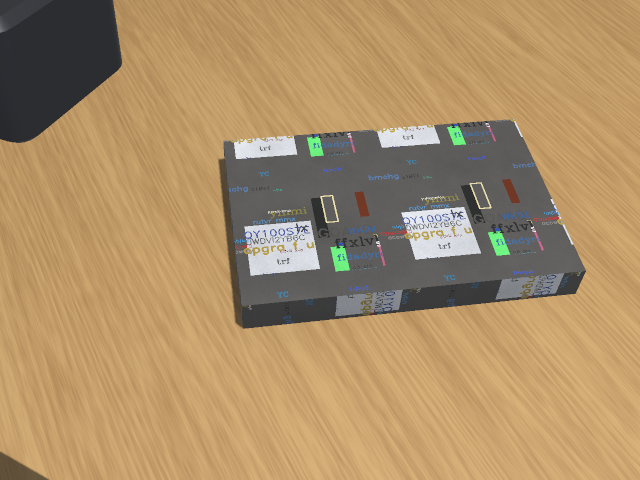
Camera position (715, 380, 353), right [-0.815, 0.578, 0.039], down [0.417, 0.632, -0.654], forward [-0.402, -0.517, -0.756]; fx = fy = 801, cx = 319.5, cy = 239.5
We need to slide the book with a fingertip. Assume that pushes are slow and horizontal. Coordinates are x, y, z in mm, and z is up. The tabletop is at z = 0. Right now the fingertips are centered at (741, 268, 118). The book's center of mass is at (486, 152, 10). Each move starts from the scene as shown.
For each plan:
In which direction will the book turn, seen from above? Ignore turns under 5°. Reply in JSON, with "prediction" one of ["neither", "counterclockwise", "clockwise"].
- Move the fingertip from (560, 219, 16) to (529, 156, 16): {"prediction": "clockwise"}
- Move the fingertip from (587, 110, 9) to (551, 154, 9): {"prediction": "counterclockwise"}
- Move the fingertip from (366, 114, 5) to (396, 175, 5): {"prediction": "clockwise"}
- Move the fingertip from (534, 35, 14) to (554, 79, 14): {"prediction": "counterclockwise"}
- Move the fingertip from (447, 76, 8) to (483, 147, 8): {"prediction": "neither"}
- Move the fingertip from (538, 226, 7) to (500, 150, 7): {"prediction": "clockwise"}
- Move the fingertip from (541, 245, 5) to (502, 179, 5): {"prediction": "neither"}
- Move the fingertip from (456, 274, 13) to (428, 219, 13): {"prediction": "counterclockwise"}
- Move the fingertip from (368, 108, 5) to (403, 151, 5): {"prediction": "clockwise"}
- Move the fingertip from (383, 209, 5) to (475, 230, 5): {"prediction": "clockwise"}
